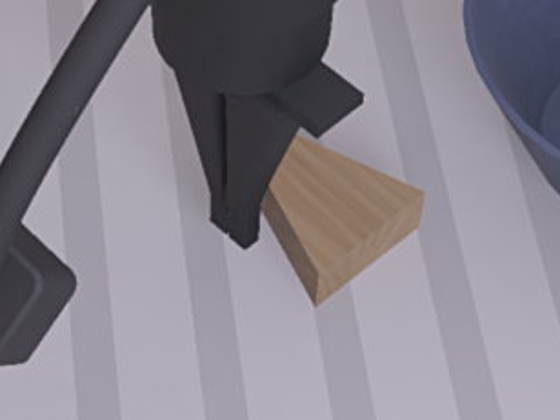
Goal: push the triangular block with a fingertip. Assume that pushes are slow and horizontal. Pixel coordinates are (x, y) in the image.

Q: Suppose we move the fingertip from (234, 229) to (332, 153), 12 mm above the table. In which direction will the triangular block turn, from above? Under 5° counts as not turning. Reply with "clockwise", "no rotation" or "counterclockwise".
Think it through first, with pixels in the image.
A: In the image, it goes mostly right.
The center of mass is at (318, 204).
The push's line passes above the center of mass.
Pushing right, above the center of mass, turns it clockwise.
Answer: clockwise
